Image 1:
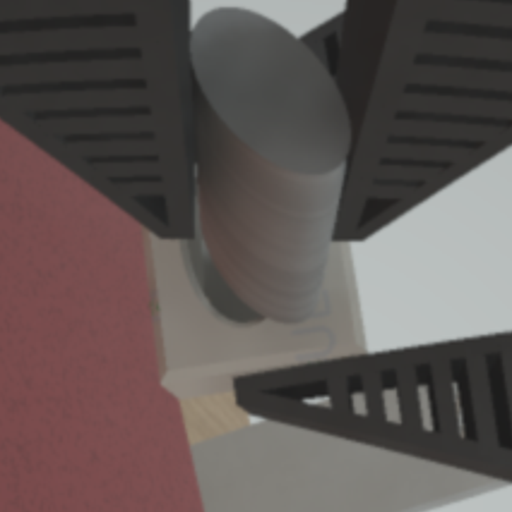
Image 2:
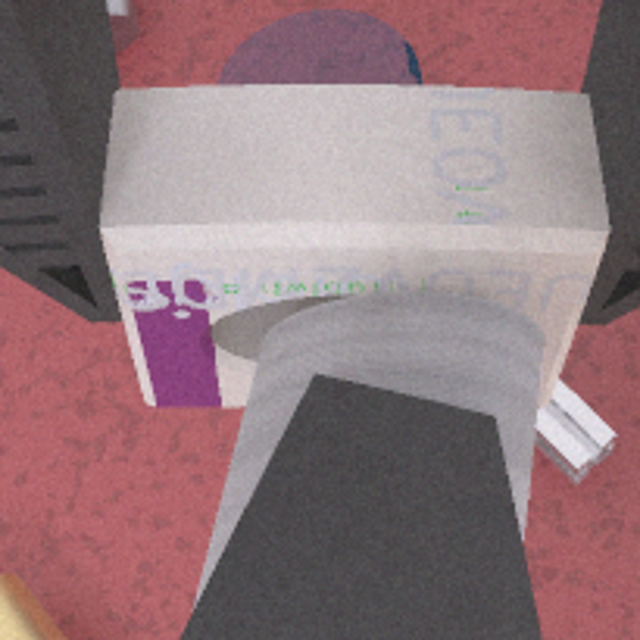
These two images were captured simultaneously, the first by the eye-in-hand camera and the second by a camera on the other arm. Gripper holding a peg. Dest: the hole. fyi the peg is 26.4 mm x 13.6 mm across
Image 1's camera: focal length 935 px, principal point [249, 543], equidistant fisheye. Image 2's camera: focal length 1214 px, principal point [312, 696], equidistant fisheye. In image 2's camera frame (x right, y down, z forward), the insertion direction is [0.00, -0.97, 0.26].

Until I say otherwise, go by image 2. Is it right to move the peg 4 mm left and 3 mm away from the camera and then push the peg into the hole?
Not yet. Tilt the peg's rear end 10° right and 9° away from the camera, pivoting on its leading end. Roll it 21° clockwise, as seen from its rear end. Then make that move, and guide it straight in.
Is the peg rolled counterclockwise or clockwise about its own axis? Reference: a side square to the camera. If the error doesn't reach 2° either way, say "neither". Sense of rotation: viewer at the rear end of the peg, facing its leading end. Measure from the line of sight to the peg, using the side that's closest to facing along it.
Counterclockwise
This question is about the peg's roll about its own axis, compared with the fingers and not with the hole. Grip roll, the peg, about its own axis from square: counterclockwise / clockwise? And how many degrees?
28° counterclockwise
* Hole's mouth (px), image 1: [233, 234]
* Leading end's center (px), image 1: [258, 249]
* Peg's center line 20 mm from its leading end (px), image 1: [263, 173]
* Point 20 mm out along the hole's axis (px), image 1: [214, 185]
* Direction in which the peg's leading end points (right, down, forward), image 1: [-0.02, 0.19, 0.98]
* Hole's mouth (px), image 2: [356, 343]
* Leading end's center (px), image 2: [399, 344]
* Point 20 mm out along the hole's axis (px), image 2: [359, 541]
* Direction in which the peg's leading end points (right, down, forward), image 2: [0.18, -0.90, 0.39]
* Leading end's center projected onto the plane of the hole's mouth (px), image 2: [398, 324]
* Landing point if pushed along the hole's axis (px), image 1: [260, 253]
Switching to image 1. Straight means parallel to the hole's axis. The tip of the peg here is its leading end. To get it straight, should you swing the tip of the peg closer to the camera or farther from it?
farther
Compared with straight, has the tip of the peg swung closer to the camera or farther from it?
closer
